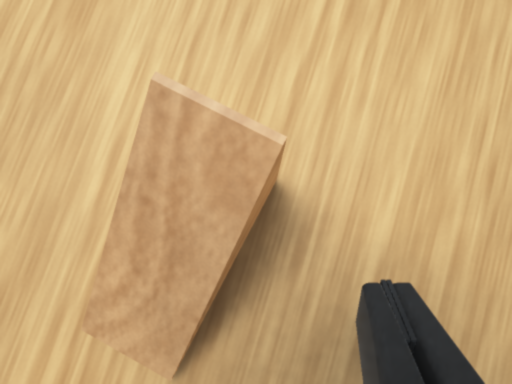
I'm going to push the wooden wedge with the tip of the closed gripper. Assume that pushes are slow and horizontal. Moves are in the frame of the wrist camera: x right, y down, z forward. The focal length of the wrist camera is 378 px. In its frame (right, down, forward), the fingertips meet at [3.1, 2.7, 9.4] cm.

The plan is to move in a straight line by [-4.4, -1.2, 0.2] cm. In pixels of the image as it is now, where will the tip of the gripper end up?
[204, 249]

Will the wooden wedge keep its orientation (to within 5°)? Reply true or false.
false
